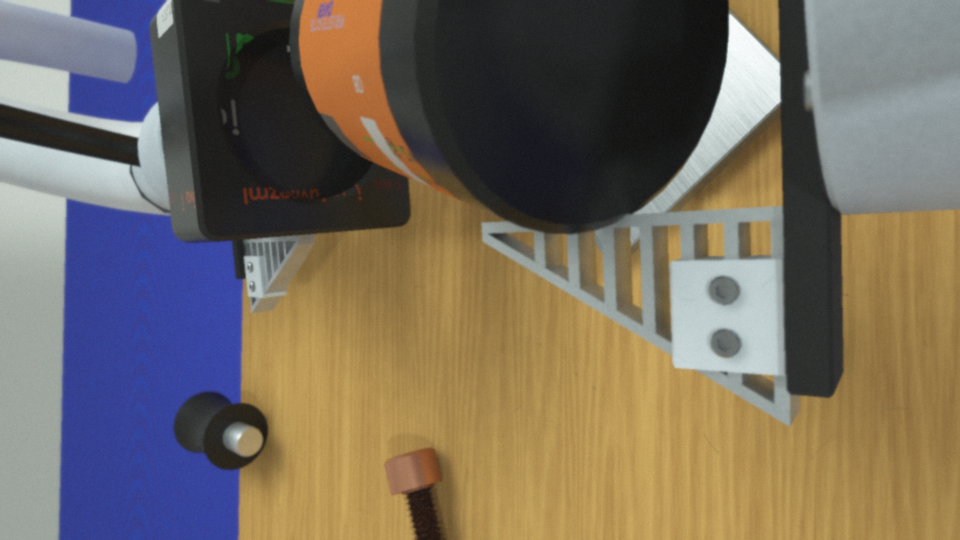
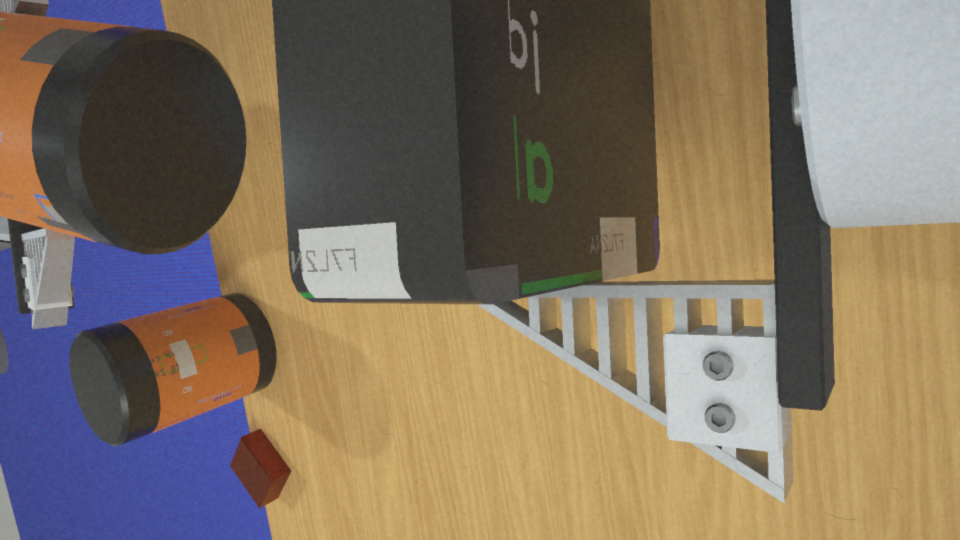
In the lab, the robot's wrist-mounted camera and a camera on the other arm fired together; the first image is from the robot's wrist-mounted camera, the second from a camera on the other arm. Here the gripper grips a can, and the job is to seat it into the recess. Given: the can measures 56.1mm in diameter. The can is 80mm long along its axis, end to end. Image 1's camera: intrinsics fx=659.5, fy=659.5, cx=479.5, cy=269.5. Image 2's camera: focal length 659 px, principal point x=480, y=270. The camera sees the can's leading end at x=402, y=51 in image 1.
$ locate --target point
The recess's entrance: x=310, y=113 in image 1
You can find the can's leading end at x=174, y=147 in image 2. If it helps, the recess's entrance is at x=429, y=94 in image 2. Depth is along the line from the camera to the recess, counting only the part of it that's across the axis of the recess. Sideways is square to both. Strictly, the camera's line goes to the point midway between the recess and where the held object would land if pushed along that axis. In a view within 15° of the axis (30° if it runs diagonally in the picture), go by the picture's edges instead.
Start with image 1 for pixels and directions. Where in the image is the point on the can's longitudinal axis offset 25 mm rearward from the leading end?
x=443, y=51
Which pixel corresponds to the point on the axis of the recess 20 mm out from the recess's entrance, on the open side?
x=336, y=103
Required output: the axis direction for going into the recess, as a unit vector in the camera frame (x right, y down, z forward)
[-0.62, -0.02, 0.79]
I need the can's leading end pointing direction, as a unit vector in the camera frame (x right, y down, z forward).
[-0.46, -0.28, 0.85]
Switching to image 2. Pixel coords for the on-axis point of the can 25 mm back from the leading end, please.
x=103, y=134
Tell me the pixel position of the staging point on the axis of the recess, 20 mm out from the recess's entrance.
x=356, y=109
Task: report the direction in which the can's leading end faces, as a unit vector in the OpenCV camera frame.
[0.92, 0.21, -0.34]
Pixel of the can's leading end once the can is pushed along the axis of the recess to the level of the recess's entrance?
x=403, y=101
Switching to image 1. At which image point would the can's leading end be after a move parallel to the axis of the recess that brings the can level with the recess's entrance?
x=286, y=104
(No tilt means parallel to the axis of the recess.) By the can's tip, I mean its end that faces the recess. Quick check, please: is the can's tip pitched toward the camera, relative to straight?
No
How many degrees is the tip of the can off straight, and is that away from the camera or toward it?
16°, away from the camera
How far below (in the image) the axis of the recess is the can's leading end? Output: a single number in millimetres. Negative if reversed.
-5.8
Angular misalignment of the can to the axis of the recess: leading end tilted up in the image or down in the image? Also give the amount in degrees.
8 deg up
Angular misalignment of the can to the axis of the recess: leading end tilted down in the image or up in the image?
up
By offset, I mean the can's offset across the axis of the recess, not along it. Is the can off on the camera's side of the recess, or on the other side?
the camera's side
